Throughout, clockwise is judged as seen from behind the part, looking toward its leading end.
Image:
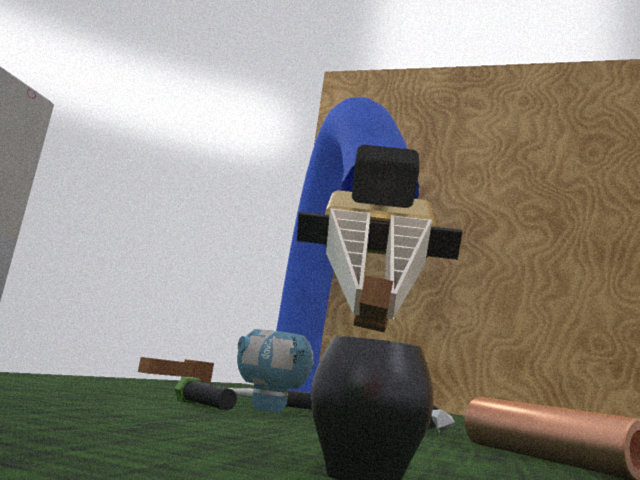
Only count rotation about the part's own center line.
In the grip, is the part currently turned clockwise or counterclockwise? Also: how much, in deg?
counterclockwise, 6 degrees
